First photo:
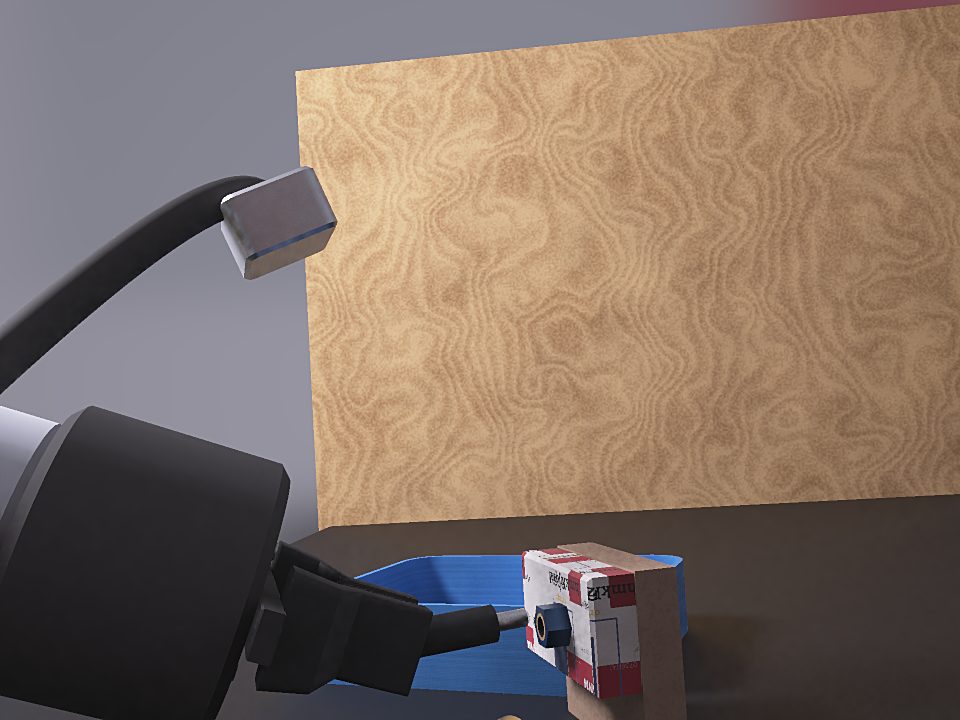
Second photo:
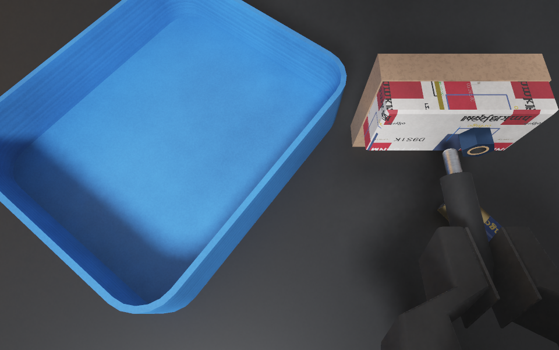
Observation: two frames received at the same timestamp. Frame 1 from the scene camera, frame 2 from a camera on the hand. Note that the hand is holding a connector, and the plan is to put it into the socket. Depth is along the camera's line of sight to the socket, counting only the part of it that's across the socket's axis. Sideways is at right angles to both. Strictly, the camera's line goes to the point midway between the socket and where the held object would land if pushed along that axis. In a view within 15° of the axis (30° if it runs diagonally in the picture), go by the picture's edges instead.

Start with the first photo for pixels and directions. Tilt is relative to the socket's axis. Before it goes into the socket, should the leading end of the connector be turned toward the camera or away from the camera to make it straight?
toward
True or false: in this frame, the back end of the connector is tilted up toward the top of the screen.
False
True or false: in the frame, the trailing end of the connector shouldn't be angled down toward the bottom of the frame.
True
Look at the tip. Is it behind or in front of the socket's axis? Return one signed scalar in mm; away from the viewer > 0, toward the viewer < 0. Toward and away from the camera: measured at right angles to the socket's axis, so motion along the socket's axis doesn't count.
+11
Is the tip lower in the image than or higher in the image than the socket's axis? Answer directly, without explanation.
higher
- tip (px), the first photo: (527, 616)
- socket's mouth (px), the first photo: (540, 626)
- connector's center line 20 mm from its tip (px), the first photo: (465, 628)
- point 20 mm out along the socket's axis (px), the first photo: (474, 635)
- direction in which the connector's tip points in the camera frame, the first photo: [0.94, -0.10, 0.32]
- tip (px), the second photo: (449, 150)
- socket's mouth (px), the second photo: (478, 150)
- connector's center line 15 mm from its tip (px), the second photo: (457, 186)
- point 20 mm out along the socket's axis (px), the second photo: (489, 198)
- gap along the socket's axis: 0 mm
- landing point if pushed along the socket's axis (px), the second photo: (449, 149)
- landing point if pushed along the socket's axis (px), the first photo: (528, 616)
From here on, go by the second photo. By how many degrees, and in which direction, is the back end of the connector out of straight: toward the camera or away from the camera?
4°, away from the camera
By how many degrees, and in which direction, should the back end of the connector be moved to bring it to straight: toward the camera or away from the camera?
4°, toward the camera
